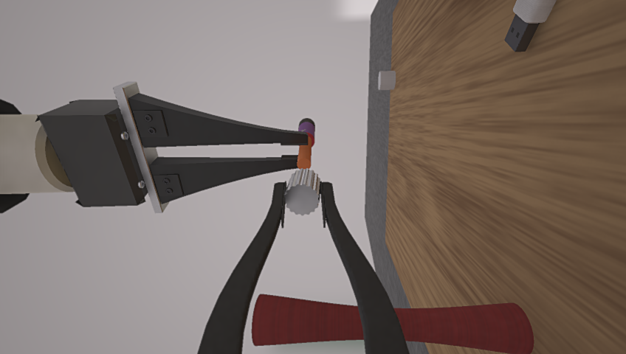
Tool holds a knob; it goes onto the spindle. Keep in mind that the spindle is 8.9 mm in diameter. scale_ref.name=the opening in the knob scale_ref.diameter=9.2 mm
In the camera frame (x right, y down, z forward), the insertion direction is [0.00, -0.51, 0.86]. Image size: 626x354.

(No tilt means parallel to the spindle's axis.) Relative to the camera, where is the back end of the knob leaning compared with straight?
Toward the camera

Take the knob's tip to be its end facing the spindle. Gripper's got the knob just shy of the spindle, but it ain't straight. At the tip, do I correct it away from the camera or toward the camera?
Toward

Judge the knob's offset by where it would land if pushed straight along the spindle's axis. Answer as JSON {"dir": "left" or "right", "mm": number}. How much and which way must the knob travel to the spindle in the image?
{"dir": "left", "mm": 1.4}

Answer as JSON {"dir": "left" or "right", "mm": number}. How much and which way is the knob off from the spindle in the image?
{"dir": "right", "mm": 1.4}

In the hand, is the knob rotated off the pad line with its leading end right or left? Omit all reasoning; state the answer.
Right

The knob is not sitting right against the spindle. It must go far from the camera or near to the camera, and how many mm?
Far from the camera, by 3.9 mm.

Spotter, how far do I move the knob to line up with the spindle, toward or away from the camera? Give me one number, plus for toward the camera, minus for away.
-3.9 mm

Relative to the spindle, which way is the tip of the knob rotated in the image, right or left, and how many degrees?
Right, 3 degrees

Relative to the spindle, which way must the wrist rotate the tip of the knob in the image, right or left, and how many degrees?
Left, 3 degrees

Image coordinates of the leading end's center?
[305, 182]

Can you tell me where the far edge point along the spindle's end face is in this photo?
[303, 170]

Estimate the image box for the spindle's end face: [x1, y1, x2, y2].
[297, 158, 311, 170]

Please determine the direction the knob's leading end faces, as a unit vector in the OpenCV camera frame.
[0.05, -0.42, 0.91]

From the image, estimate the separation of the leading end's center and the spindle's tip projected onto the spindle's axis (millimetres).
29.5

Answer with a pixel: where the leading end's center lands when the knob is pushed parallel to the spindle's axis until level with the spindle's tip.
[306, 159]

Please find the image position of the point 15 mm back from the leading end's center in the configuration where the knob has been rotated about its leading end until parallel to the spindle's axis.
[304, 198]
